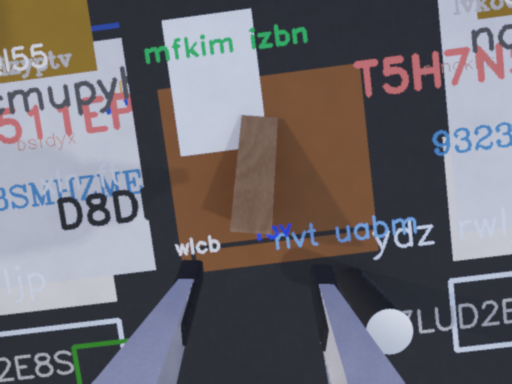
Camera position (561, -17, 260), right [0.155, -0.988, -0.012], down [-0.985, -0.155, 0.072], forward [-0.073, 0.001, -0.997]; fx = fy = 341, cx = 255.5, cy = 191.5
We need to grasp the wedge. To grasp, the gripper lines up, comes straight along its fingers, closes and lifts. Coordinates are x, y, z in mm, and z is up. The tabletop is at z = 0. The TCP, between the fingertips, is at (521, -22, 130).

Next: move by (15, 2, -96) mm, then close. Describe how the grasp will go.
It's held firmly, and lifts cleanly.

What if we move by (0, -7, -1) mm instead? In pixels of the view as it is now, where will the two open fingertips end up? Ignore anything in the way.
(221, 271) and (326, 275)

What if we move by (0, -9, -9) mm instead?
(228, 266) and (327, 270)
